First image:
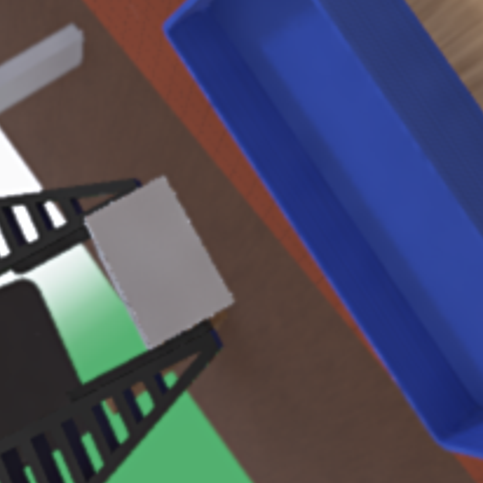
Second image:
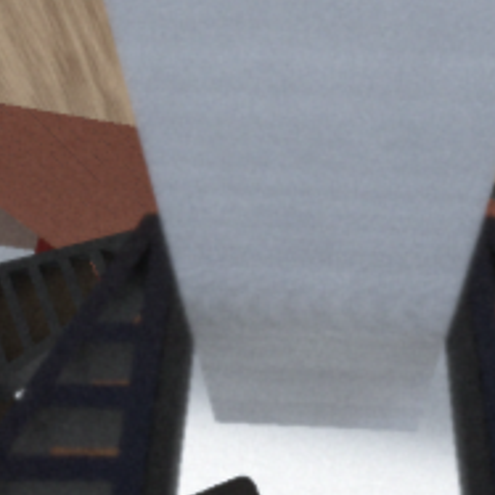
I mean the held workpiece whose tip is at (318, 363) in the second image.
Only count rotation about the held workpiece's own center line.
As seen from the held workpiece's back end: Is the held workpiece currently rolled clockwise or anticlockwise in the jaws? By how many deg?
2° clockwise
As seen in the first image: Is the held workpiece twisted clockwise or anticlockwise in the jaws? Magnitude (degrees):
2° anticlockwise
